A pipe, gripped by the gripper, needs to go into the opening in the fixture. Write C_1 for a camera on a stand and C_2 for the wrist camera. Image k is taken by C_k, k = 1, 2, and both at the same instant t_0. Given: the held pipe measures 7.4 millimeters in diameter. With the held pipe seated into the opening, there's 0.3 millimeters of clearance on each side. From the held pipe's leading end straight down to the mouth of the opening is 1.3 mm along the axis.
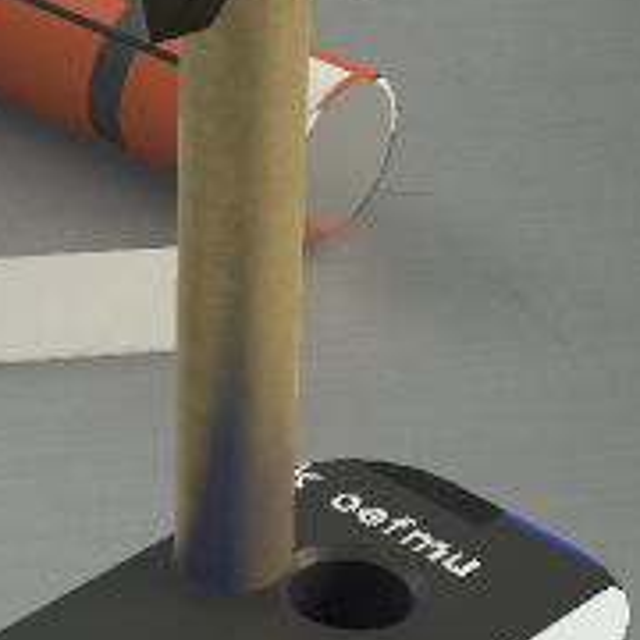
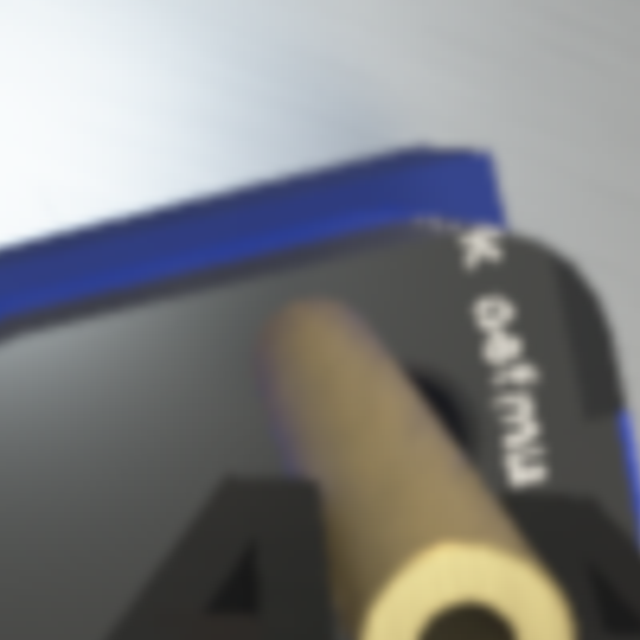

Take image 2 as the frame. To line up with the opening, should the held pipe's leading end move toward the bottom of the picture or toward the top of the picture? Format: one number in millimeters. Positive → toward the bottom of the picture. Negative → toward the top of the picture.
4.8
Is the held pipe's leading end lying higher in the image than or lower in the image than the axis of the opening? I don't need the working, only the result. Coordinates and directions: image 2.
Higher
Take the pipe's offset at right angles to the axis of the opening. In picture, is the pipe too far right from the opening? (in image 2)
No
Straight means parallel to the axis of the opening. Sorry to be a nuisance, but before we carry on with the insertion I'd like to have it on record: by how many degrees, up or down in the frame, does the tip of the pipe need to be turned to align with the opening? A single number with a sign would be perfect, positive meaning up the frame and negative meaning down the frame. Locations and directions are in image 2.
-3°
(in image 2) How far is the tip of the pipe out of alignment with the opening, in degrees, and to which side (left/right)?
5 degrees, right
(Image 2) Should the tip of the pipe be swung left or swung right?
It should be swung left.
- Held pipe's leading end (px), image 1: [232, 553]
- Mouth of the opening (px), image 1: [351, 585]
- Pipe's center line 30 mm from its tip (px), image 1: [242, 151]
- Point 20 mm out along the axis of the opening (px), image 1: [377, 307]
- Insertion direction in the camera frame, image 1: [-0.04, 0.90, 0.44]
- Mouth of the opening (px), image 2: [404, 441]
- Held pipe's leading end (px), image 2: [315, 361]
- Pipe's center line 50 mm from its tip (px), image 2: [431, 582]
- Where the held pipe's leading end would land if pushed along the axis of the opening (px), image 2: [311, 359]
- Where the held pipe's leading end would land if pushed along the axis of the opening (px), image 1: [231, 571]
